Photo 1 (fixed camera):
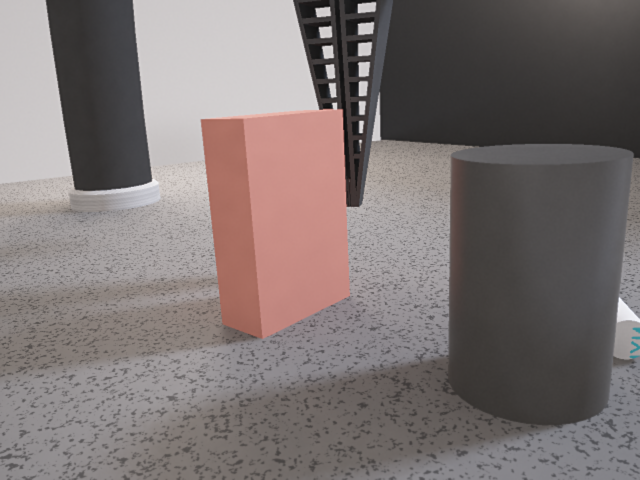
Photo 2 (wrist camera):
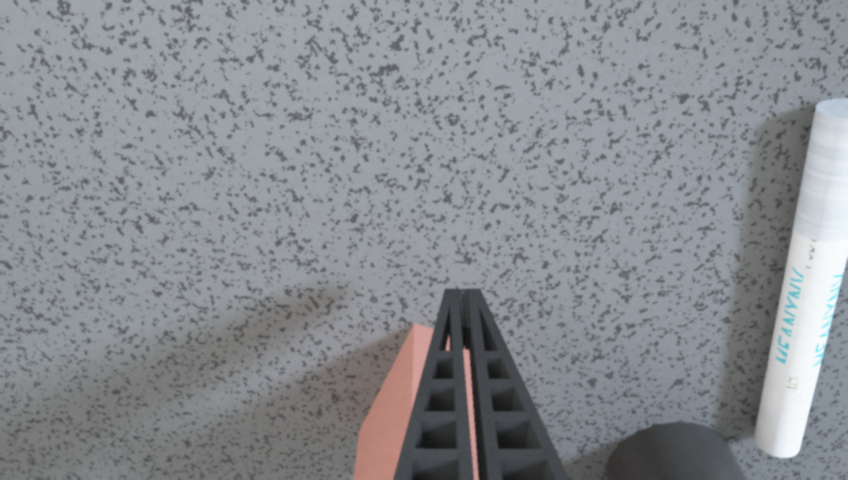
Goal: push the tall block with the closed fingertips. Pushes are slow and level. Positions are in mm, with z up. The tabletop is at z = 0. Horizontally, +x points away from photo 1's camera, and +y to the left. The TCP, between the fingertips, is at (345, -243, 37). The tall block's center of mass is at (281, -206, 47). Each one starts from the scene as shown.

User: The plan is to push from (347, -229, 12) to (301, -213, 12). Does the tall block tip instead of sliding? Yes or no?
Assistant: No

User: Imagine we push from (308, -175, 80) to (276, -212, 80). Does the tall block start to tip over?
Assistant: Yes.

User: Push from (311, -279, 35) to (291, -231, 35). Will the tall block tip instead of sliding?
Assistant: No

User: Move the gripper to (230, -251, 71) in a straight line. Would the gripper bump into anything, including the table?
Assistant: Yes.

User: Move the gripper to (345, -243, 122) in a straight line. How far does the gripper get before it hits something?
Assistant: All the way

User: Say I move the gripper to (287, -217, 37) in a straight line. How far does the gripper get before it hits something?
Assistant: About 29 mm
